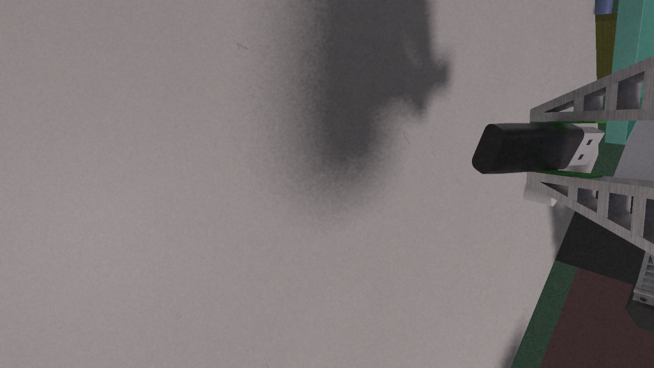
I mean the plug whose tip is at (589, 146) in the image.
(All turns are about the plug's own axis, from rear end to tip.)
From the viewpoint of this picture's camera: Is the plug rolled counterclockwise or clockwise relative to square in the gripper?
Clockwise
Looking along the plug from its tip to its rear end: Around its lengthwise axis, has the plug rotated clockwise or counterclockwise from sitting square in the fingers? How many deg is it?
Counterclockwise, 24.9 deg
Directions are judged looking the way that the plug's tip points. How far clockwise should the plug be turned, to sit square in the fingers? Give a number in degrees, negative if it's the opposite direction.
-24.9
